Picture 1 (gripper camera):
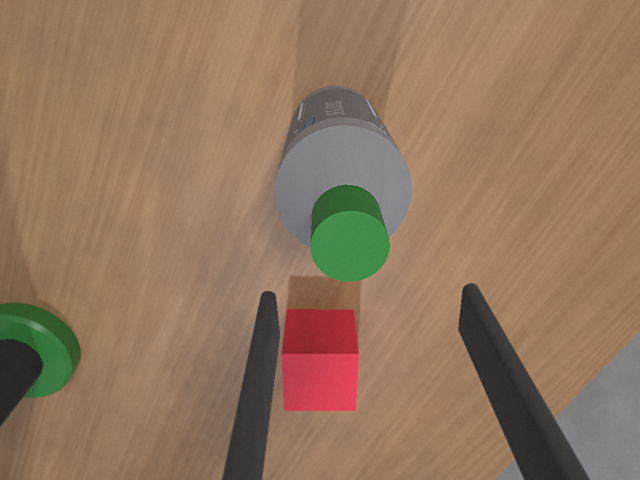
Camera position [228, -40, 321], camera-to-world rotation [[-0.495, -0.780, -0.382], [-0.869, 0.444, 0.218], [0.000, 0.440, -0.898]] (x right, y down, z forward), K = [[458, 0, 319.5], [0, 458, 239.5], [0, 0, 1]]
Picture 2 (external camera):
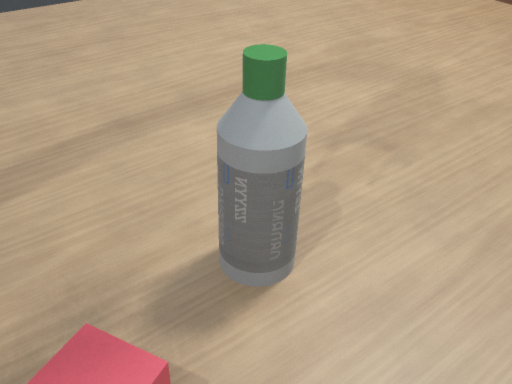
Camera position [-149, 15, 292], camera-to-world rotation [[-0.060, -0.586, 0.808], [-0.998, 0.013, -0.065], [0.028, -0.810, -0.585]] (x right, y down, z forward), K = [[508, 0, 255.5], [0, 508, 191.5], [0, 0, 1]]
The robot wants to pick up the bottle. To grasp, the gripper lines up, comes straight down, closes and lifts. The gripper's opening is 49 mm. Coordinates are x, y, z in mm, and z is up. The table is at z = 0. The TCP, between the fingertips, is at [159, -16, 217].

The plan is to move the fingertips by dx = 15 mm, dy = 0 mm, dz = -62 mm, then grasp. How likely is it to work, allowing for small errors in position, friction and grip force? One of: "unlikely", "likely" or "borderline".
borderline

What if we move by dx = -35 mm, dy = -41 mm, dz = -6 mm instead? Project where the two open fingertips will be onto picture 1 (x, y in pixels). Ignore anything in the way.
[462, 331] and [630, 325]

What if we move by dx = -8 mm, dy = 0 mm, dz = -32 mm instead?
[298, 276] and [442, 270]

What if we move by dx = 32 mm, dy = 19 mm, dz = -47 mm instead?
[195, 190] and [336, 184]

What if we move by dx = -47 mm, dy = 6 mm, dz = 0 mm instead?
[340, 429] and [496, 424]

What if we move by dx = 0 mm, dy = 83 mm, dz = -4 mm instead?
[59, 412] and [211, 407]

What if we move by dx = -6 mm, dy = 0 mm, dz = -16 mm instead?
[292, 296] and [451, 290]

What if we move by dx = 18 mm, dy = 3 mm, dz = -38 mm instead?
[251, 212] and [398, 206]

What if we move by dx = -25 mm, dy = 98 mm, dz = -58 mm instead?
[134, 367] and [241, 363]
